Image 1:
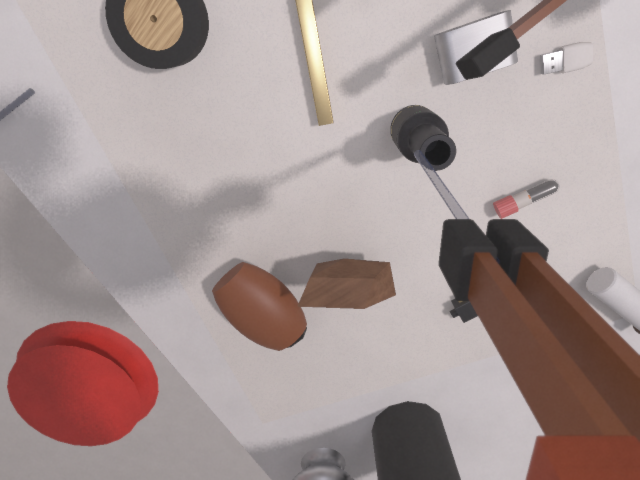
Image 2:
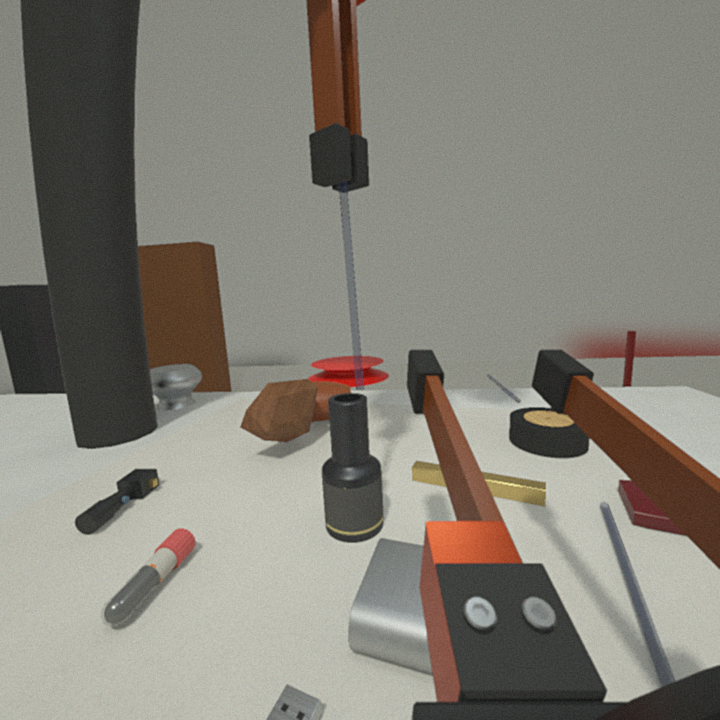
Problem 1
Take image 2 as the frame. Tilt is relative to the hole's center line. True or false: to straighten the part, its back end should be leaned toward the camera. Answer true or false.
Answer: true
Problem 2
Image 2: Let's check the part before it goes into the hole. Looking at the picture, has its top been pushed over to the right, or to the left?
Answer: Left
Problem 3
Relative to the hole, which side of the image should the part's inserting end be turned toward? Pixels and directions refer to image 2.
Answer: Left
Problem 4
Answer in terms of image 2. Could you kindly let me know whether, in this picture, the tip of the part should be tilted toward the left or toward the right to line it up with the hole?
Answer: The tip should be tilted toward the left.
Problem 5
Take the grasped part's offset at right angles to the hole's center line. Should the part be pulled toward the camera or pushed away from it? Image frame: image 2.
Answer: pulled
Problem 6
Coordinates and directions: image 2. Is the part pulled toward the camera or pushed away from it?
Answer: pushed
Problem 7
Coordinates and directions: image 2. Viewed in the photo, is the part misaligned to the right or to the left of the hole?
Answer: Right
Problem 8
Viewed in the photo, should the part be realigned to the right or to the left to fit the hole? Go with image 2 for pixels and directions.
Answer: Left
